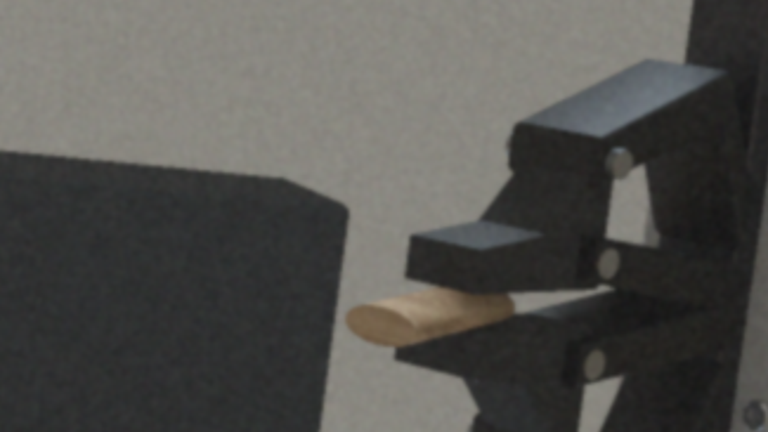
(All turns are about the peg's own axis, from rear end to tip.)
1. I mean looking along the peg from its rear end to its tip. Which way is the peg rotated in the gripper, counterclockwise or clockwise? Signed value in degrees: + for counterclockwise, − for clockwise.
4
